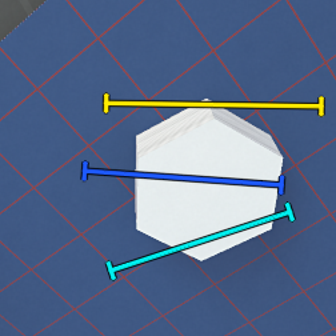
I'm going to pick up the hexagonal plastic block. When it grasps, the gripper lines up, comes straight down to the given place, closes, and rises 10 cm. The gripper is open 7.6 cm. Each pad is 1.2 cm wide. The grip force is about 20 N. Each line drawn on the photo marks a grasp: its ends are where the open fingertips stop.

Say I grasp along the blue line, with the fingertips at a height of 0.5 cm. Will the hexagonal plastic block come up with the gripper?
Yes
